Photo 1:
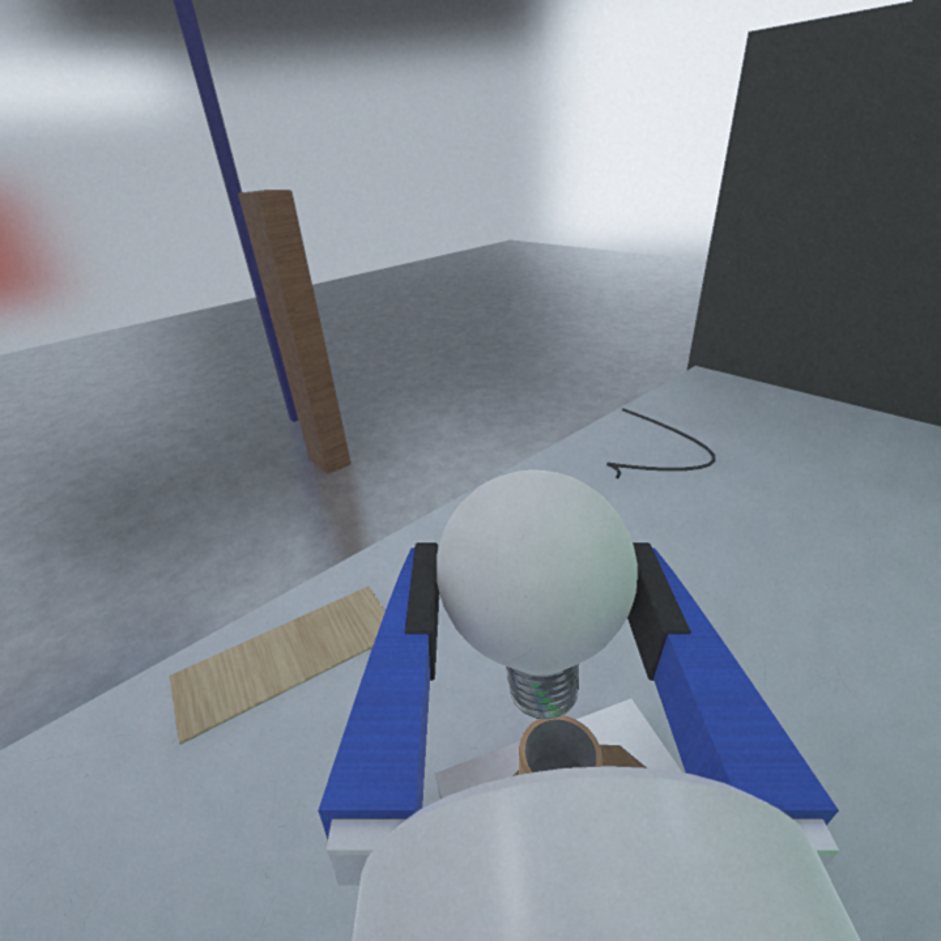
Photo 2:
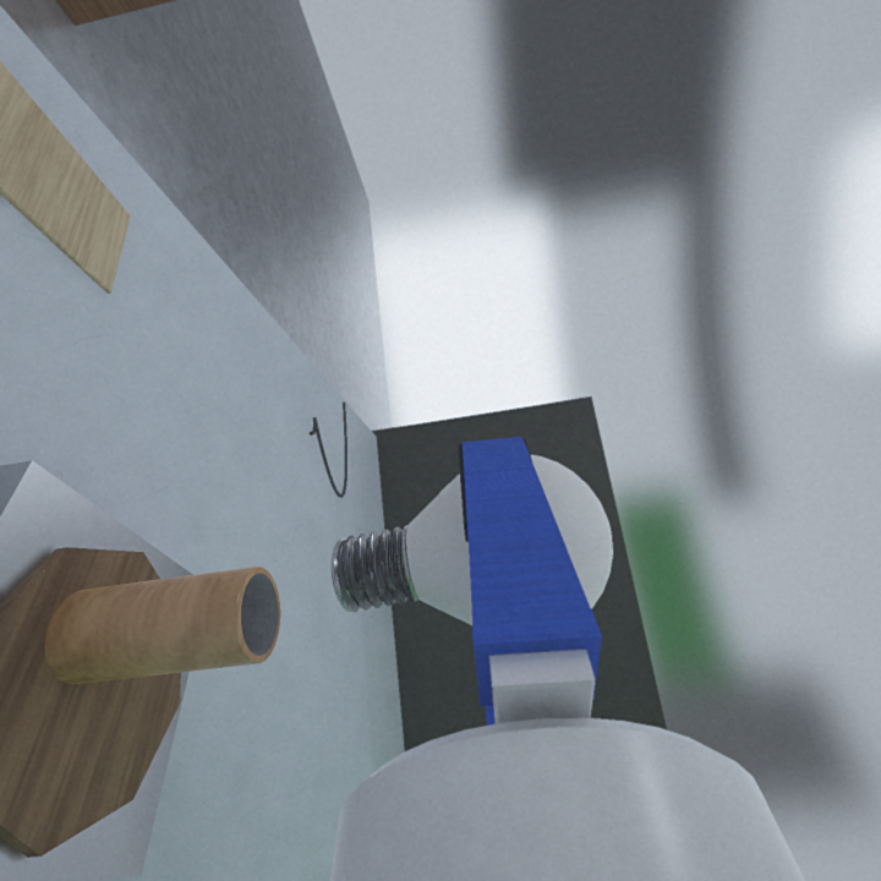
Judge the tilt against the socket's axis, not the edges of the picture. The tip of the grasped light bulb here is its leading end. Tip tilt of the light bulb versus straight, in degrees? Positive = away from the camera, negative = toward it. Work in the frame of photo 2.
+3°

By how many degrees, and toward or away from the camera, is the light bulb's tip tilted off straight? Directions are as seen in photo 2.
3 degrees, away from the camera.

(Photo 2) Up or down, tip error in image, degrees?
Down 3°

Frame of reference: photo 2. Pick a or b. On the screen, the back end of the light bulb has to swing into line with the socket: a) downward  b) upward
a

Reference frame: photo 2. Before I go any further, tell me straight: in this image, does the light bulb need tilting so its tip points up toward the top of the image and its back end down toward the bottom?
Yes

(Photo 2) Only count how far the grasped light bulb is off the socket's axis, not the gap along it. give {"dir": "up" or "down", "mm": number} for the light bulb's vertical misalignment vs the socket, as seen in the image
{"dir": "up", "mm": 9.3}

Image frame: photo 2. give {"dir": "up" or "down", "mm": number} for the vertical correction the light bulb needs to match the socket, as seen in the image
{"dir": "down", "mm": 9.3}

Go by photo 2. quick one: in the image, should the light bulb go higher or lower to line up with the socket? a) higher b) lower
b
